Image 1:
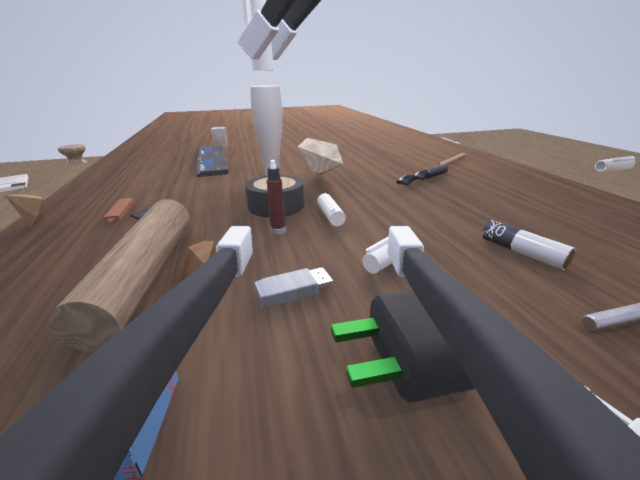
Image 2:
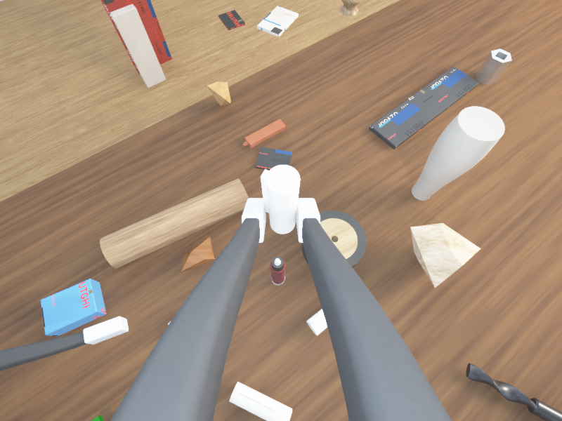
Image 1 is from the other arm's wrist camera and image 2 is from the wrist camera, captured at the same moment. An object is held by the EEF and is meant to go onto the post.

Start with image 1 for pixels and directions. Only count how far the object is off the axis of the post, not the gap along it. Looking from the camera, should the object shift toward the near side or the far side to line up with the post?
Near side
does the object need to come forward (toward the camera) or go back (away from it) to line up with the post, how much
forward, 4.4 mm
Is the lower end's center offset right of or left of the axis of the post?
Left
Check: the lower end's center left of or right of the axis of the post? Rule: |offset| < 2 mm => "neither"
neither
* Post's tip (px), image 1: [272, 160]
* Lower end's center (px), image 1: [263, 70]
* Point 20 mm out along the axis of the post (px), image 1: [270, 129]
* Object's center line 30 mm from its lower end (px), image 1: [258, 11]
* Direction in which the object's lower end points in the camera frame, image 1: [0.02, 0.89, 0.46]
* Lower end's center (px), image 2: [282, 222]
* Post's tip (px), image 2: [277, 260]
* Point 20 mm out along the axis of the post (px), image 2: [277, 250]
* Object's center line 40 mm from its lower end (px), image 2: [283, 179]
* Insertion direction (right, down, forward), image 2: [0.00, 0.43, 0.90]
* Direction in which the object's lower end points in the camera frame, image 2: [0.00, 0.43, 0.90]
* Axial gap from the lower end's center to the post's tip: 54.1 mm
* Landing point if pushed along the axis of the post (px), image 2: [282, 255]
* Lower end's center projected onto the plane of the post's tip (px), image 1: [270, 159]
